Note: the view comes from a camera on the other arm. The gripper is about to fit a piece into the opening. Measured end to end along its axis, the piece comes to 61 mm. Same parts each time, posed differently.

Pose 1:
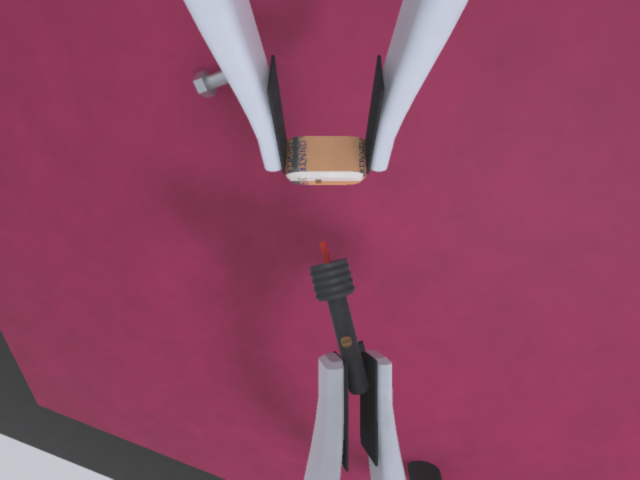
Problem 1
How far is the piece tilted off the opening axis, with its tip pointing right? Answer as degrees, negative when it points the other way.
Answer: -14

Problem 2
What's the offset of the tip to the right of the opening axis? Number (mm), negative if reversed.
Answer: 1.8

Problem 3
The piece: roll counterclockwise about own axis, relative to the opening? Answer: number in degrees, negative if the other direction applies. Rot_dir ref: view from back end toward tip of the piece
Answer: 4

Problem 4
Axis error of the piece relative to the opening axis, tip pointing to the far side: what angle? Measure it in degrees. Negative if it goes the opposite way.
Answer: -1

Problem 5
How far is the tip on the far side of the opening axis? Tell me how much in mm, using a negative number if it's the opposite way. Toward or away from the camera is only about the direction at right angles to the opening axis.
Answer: 0.0

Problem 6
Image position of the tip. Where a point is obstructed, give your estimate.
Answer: (322, 241)

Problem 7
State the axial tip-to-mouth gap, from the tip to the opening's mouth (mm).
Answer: 25.0 mm

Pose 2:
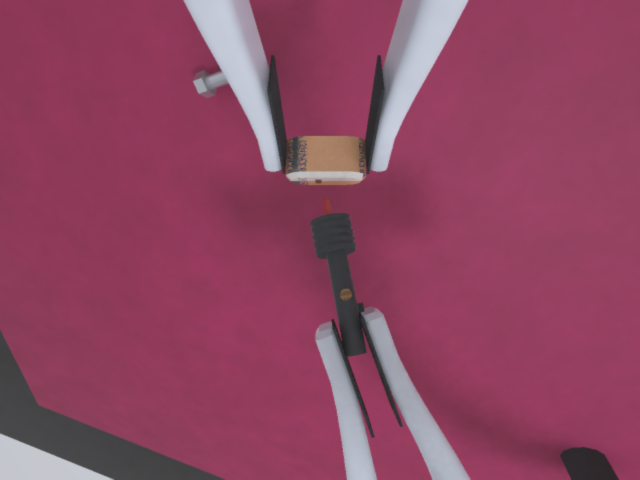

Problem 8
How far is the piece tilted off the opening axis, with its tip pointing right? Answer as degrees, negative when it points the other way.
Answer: -10

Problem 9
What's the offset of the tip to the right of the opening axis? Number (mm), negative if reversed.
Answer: 3.2

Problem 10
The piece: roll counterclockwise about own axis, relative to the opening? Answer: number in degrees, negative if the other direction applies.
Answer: -2

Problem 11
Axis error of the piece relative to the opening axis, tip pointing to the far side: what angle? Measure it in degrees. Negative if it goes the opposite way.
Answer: 13

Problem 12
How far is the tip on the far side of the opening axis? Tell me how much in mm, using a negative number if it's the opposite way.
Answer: 0.1

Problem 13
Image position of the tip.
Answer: (326, 200)

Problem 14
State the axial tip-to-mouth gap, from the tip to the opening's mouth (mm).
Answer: 8.0 mm
